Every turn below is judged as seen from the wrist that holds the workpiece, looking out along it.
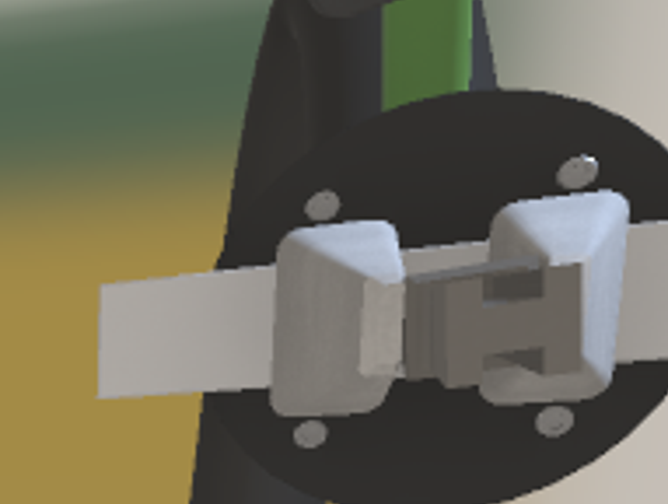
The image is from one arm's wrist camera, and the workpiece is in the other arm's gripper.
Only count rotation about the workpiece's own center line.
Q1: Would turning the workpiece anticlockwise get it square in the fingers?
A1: yes
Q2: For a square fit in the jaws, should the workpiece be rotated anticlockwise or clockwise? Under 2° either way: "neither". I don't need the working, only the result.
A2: anticlockwise
